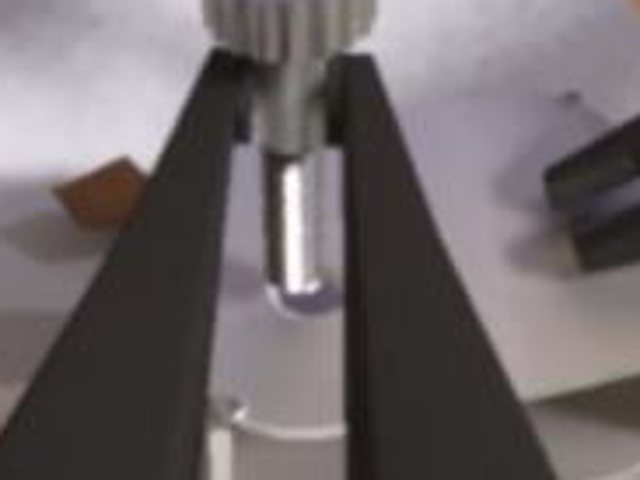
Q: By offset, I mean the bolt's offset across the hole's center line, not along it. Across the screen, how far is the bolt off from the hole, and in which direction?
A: 2.6 mm to the left

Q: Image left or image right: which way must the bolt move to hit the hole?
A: Image right

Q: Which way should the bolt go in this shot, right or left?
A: It should go right.

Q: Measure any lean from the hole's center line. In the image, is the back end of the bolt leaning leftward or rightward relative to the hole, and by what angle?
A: Leftward, 2.9°

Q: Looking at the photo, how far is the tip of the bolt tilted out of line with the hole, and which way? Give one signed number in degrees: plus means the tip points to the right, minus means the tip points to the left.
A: 2.9°

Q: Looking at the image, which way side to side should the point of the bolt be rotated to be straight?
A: Left

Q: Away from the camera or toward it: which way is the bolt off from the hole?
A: toward

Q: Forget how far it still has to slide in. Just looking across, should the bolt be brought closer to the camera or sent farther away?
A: farther away

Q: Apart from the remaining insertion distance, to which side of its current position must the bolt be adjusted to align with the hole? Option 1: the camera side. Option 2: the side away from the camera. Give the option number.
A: 2
